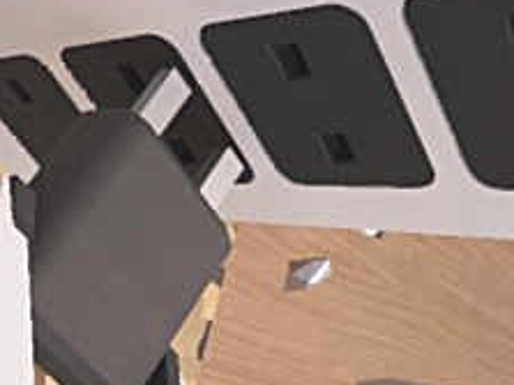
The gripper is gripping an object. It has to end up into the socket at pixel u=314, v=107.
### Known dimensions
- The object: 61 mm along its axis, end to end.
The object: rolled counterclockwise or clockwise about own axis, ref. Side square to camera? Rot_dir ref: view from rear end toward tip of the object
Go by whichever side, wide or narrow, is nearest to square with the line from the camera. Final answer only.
clockwise
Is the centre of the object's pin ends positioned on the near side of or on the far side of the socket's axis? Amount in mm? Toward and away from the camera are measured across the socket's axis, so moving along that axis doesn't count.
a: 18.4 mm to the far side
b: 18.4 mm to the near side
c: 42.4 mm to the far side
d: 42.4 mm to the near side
a
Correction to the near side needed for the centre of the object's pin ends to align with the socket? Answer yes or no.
yes
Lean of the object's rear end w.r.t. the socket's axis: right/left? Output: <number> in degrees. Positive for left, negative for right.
2
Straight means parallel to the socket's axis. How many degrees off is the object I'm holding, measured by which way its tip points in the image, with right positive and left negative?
2°
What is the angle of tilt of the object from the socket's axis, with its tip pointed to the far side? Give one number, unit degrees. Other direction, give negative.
-2
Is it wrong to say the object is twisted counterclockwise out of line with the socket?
No
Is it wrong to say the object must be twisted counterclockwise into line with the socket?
Yes
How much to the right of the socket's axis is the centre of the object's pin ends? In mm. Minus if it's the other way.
-16.9
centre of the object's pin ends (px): [204, 118]
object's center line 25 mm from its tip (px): [140, 209]
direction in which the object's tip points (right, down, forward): [0.56, -0.78, 0.30]
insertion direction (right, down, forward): [0.53, -0.78, 0.34]
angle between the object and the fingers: 43°
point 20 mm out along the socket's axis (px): [266, 187]
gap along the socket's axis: 2.0 mm
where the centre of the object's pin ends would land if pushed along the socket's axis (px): [209, 111]
